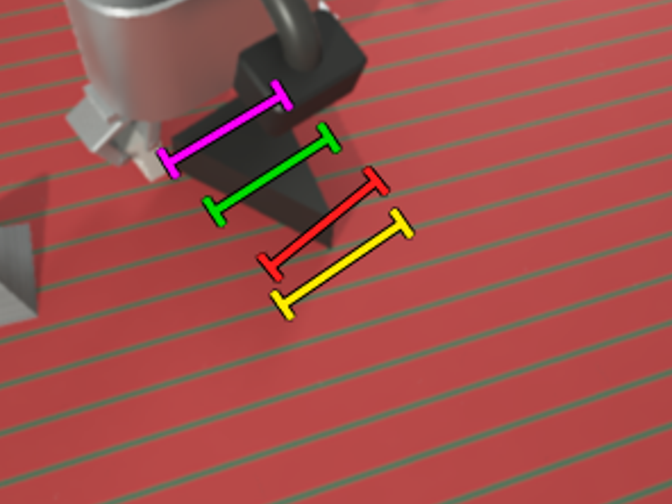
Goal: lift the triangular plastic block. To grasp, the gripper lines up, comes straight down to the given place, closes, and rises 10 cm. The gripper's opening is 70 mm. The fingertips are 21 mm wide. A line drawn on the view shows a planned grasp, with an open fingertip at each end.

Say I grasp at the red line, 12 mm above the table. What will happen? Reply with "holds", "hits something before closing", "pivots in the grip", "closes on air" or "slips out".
holds
